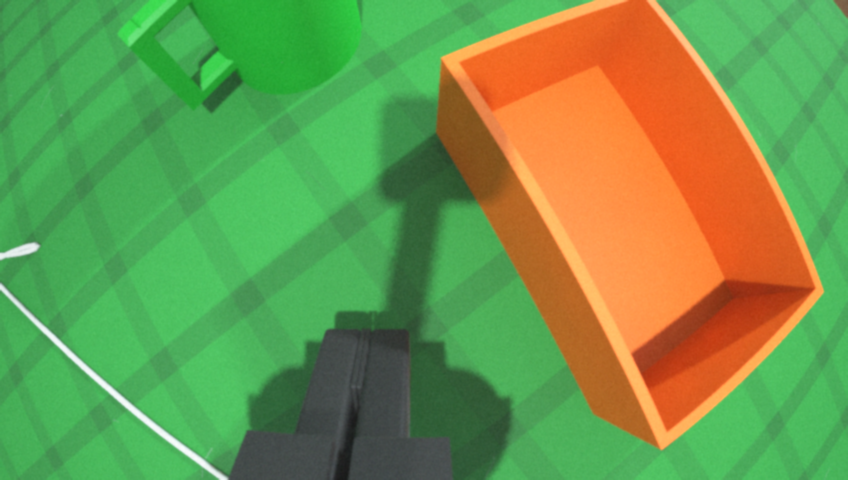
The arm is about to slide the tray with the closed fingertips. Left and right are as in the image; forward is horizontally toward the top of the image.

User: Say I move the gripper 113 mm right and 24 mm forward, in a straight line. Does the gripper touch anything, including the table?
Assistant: Yes.

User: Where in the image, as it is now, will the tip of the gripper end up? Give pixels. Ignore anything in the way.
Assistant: [648, 283]

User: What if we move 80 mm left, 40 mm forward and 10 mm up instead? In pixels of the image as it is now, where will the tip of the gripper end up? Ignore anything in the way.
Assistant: [171, 239]

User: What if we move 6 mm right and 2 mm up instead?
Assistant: [385, 352]
